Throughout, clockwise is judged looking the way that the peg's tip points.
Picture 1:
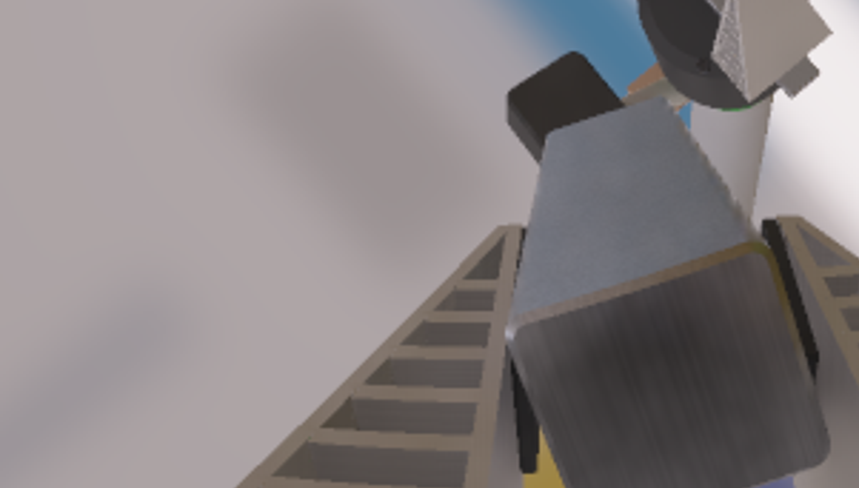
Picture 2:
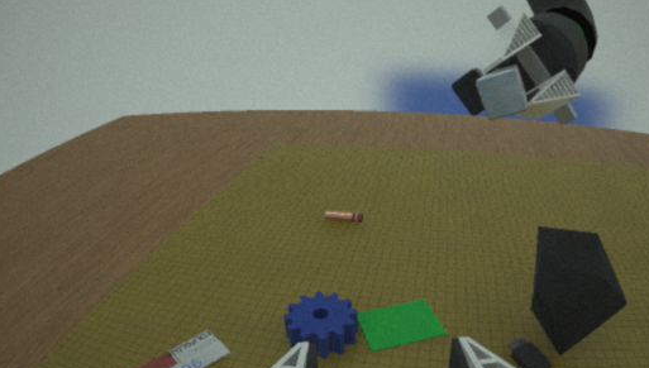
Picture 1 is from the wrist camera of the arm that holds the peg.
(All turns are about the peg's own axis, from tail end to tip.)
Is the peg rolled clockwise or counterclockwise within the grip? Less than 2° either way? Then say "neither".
Counterclockwise

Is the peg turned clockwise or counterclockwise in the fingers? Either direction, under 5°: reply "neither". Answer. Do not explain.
Counterclockwise

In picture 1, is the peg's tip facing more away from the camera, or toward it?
Away

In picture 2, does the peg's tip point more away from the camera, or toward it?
Toward
